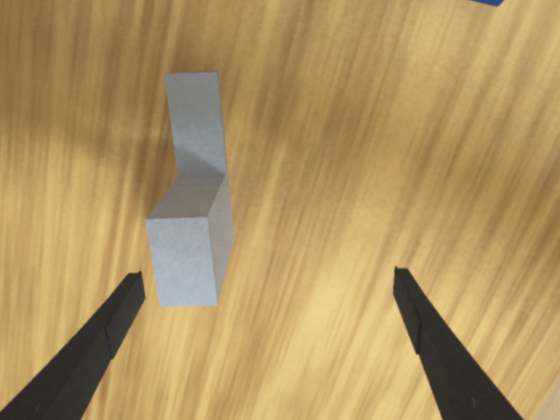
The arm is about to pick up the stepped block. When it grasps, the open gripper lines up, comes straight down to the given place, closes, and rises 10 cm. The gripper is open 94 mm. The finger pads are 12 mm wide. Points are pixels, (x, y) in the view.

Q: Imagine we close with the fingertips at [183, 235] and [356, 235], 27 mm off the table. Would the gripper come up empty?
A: Yes
